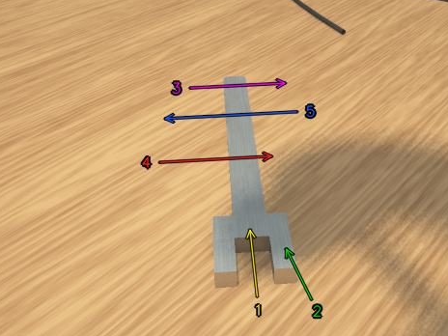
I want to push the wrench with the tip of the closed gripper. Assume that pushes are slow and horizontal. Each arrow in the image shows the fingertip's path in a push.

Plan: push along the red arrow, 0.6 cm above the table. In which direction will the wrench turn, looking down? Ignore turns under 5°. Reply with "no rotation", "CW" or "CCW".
CW
